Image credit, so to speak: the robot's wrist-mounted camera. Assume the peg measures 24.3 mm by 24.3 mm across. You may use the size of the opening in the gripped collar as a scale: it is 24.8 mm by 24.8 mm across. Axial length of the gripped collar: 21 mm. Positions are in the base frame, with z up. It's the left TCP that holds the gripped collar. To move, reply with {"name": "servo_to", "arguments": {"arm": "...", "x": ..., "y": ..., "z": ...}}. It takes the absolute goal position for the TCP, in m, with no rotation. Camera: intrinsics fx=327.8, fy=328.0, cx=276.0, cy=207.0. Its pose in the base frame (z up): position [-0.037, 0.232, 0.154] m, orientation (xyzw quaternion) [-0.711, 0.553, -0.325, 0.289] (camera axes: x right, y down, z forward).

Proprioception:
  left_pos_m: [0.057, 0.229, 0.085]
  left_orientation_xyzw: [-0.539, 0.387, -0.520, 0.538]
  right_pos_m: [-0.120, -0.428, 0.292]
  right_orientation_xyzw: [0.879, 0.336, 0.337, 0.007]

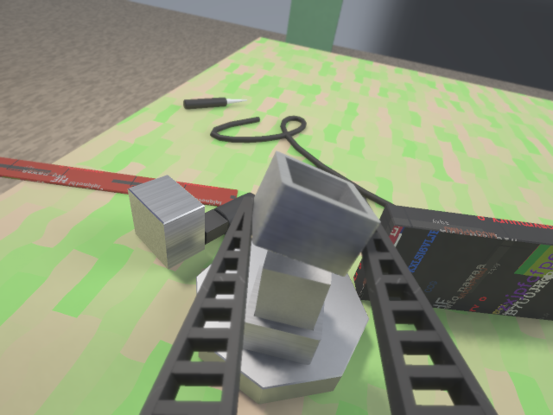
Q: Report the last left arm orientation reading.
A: [-0.539, 0.387, -0.520, 0.538]
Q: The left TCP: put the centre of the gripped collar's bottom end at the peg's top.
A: {"name": "servo_to", "arguments": {"arm": "left", "x": 0.062, "y": 0.225, "z": 0.073}}
